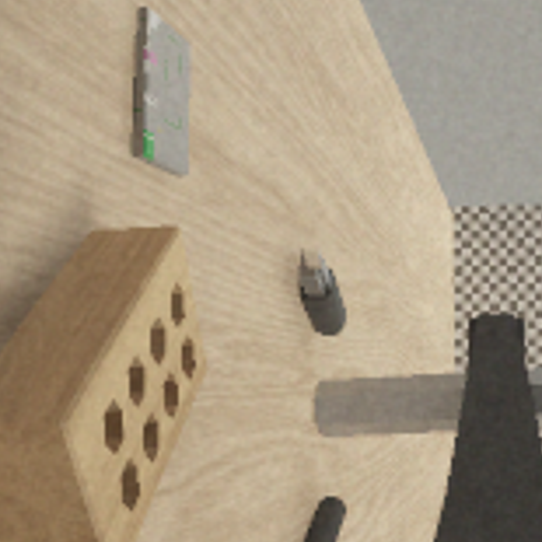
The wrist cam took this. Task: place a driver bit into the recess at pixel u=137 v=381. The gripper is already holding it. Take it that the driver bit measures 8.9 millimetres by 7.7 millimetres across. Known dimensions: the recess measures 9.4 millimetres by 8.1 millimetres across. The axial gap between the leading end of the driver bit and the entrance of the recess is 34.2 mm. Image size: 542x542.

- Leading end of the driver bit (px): [318, 409]
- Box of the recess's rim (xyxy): [128, 355, 145, 407]
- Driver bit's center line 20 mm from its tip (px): [446, 402]
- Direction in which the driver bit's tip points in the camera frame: [-0.99, 0.06, 0.11]
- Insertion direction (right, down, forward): [-1.00, 0.02, 0.03]
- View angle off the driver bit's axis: 74 deg
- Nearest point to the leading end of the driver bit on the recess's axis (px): [331, 379]
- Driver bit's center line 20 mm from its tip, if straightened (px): [447, 407]
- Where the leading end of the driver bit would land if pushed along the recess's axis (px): [113, 410]
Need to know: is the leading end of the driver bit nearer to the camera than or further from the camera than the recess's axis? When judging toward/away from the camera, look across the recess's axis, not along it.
Nearer
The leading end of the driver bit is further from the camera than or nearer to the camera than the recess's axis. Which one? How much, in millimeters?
Nearer, 11 mm
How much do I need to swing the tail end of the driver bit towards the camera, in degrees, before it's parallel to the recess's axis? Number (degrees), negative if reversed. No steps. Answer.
-4
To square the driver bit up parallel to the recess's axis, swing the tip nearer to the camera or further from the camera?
Nearer
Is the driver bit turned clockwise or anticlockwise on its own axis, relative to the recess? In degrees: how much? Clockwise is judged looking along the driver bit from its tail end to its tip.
Can't tell exactly from this view: probably between 14 deg clockwise and 15 deg anticlockwise. A closer look or another angle would help.
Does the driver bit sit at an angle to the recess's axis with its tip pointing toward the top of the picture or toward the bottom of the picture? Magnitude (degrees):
Down, 2 deg
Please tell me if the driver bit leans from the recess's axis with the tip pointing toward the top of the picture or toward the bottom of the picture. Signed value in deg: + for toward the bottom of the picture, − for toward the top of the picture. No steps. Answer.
2
